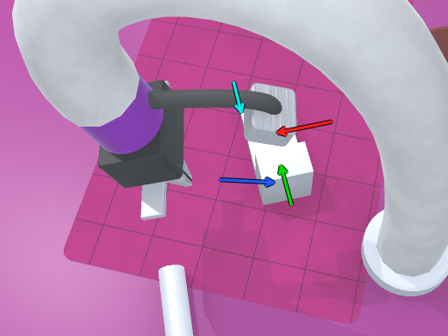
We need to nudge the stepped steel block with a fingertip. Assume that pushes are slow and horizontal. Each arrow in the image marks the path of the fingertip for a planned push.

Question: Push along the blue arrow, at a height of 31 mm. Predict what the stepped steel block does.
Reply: It slides, and turns counterclockwise by about 15° (seen from above).
